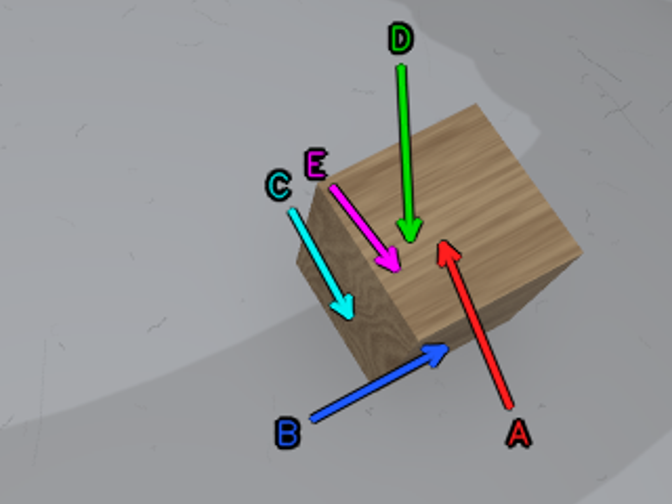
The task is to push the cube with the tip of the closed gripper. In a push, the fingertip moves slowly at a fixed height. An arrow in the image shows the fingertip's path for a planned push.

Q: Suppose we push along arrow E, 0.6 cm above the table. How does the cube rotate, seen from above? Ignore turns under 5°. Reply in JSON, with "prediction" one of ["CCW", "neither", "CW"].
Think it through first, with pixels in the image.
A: The push goes from (333, 187) to (395, 268).
In the image, it goes mostly down.
The center of mass is at (422, 258). Projected to the push's height, it's at (405, 284).
The push's line passes through the center of mass.
Pushing down, through the center of mass, slides it with almost no turn.
Answer: {"prediction": "neither"}
